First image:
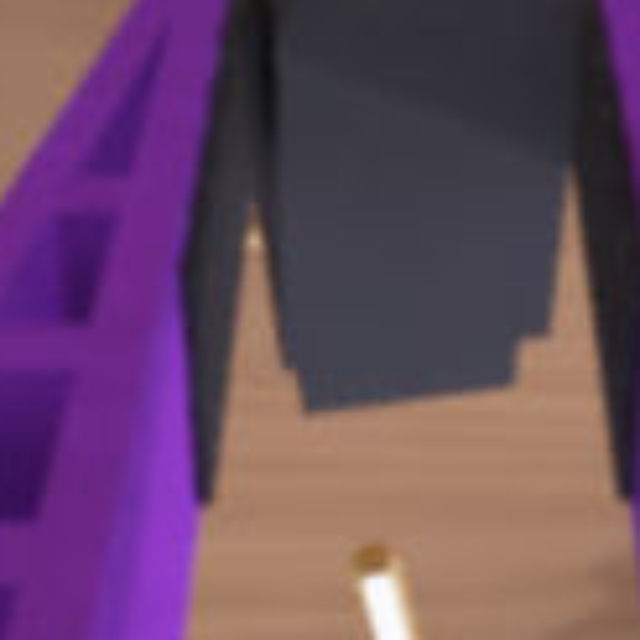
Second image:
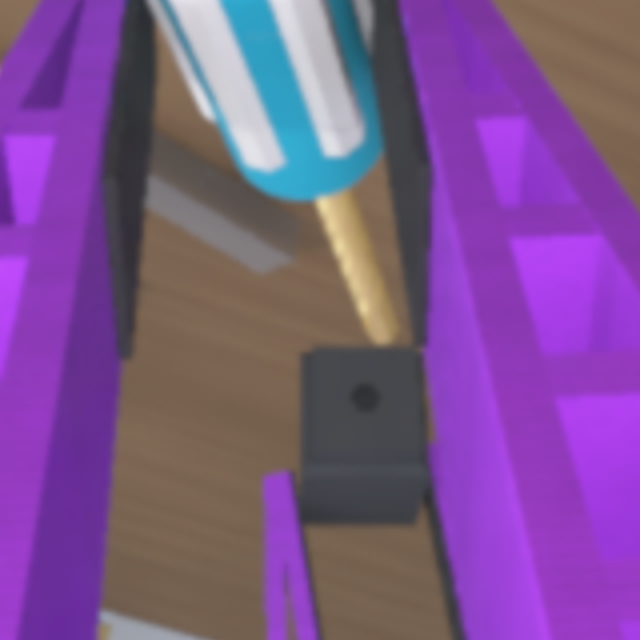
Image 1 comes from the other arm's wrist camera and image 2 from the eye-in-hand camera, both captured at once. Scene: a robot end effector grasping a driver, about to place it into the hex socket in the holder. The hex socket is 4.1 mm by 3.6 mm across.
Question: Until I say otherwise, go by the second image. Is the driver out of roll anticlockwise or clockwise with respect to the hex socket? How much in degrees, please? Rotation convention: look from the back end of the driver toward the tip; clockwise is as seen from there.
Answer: Unclear from this view: probably between 25° clockwise and 3° anticlockwise. A closer look or another angle would help.
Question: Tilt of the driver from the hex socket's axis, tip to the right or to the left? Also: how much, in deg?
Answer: 10° right
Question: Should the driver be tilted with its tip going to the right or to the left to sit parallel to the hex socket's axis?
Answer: left
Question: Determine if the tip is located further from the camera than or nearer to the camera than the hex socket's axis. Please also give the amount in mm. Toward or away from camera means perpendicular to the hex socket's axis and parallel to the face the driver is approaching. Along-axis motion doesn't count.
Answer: 0.3 mm nearer
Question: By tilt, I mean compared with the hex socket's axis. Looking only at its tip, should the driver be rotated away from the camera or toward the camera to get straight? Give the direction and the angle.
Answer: Toward the camera, 2°
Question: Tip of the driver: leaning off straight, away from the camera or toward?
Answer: Away
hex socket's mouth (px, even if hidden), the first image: (392,321)
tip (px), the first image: (372,559)
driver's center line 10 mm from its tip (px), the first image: (391,628)
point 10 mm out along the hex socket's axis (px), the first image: (388,413)
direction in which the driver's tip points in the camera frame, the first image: [-0.13, -0.77, -0.62]
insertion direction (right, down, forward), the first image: [0.04, -0.80, -0.60]
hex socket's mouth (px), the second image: (365,397)
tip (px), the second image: (383,330)
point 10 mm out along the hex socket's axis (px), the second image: (369,372)
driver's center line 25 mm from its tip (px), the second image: (353,246)
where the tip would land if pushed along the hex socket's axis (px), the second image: (373,401)
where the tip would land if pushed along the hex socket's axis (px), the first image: (380,328)
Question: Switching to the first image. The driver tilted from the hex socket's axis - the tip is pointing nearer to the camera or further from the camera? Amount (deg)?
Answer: 2° nearer
